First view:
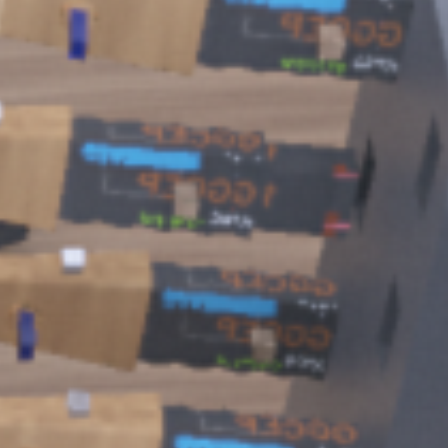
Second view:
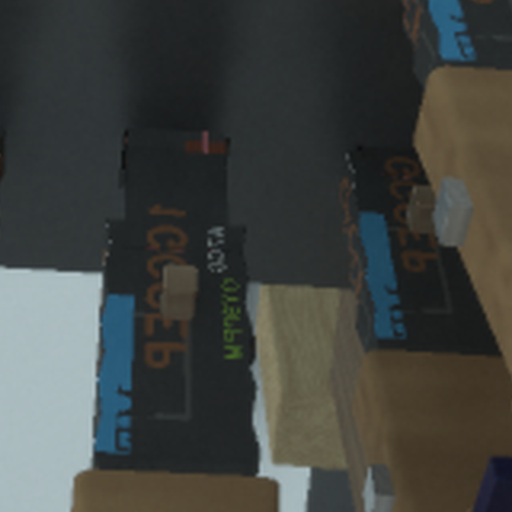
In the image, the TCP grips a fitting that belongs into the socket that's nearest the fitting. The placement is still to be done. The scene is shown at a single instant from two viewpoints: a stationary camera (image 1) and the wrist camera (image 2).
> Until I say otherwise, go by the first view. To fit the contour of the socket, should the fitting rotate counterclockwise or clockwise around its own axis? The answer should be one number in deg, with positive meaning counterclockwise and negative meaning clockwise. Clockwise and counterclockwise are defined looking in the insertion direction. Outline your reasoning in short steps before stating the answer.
Across its tip, its midline runs from [344, 222] to [357, 164]
Matched to the socket, that would run from [344, 222] to [357, 164]
So it's rolled about 0°
=> 0
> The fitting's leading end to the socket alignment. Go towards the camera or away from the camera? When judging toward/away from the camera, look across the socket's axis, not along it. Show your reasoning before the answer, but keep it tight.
The first view: tip at [351, 193], socket at [364, 183]
The second view: tip at [173, 153], socket at [174, 162]
Let g be the gap along the axis, d the offset away from the first view's camera, and s the offset downward in the first view
s ≈ 1.5 mm
In the first view it looks 1.5 mm out along the axis: 0.98 g + 0.18 d = 1.5
In the second view it looks -0.9 mm out along the axis: 0.7 g + 0.62 d - 0.35 s = -0.9
Solving: g = 2.1 mm, d = -2.9 mm
=> away
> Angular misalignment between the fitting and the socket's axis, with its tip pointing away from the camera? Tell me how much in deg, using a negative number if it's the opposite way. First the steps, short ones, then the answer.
If it were straight, the fitting would be seen about 80° from end-on
It's seen about 81° from end-on
Its tail end leans 81 - 80 = 1° away from the camera, so its tip points towards the camera
=> -1
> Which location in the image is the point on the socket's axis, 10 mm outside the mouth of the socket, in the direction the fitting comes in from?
[285, 176]
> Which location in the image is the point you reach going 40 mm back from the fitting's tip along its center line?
[35, 165]
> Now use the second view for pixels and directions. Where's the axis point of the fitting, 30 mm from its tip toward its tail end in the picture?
[173, 427]
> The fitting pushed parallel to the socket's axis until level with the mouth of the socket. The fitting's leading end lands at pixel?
[173, 139]
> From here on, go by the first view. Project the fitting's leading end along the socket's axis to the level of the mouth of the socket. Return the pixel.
[367, 195]
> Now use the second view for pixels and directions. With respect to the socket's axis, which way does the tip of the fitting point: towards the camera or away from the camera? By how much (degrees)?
towards, 1°
